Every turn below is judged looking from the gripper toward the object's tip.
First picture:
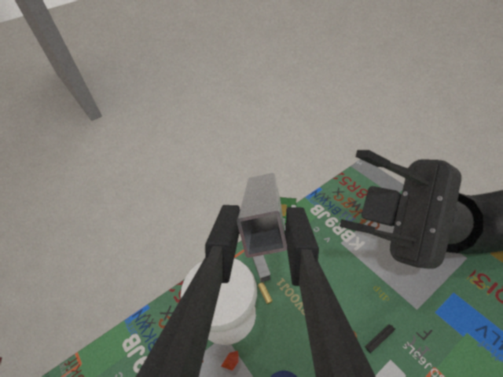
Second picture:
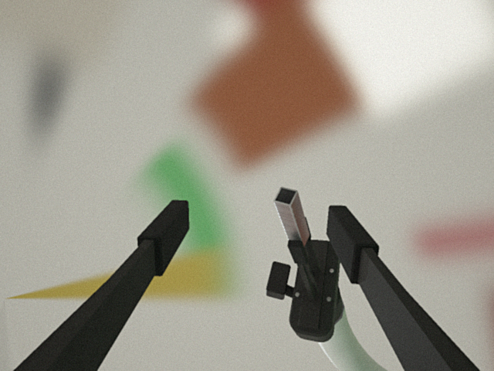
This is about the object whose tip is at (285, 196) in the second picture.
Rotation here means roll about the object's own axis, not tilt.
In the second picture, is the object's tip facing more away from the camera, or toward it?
Toward
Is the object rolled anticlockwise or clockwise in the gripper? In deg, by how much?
14° anticlockwise
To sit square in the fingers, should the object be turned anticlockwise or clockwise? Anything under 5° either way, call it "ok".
Clockwise
